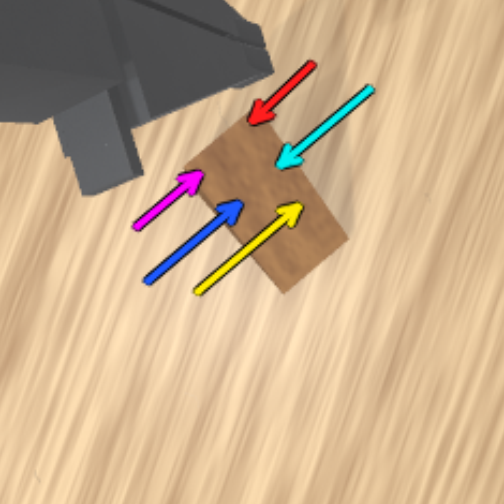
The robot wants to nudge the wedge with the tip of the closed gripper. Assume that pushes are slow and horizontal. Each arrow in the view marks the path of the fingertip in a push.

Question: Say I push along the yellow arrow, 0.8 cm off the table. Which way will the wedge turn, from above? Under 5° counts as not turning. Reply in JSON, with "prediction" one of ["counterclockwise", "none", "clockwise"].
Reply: {"prediction": "counterclockwise"}
